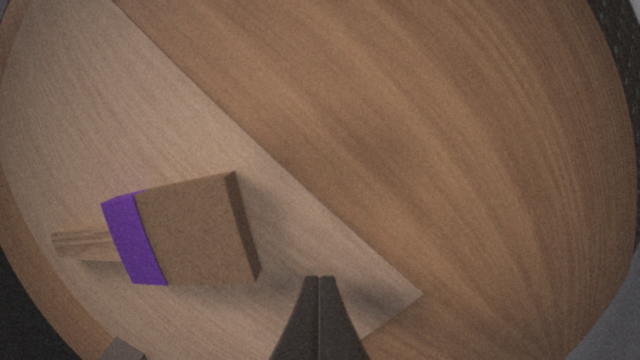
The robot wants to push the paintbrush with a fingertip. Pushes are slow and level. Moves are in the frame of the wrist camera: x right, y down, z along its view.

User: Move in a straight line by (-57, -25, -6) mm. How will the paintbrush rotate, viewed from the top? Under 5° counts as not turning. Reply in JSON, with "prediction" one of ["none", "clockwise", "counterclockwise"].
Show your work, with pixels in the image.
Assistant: The push goes from (319, 285) to (178, 222).
In the image, it goes mostly left.
The center of mass is at (129, 239).
The push's line passes above the center of mass.
Pushing left, above the center of mass, turns it counterclockwise.
Answer: {"prediction": "counterclockwise"}
